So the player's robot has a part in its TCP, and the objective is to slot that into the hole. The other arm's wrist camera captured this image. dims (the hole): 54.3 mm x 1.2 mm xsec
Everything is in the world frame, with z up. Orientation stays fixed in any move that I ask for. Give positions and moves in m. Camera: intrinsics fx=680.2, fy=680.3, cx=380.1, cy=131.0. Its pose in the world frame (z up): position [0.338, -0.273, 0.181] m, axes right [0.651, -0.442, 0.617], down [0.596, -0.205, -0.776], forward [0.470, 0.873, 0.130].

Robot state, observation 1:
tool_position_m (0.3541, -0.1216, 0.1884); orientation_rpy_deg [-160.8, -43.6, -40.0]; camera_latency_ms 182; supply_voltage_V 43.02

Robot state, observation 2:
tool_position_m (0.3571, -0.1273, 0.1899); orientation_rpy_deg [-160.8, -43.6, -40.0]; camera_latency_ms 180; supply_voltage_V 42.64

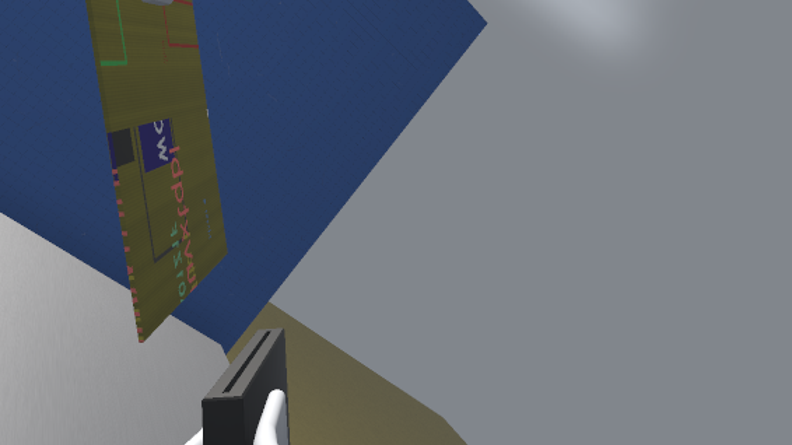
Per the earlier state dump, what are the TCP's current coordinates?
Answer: (0.3571, -0.1273, 0.1899)
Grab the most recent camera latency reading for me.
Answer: 180 ms
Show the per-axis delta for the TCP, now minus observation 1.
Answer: (0.0030, -0.0057, 0.0015)
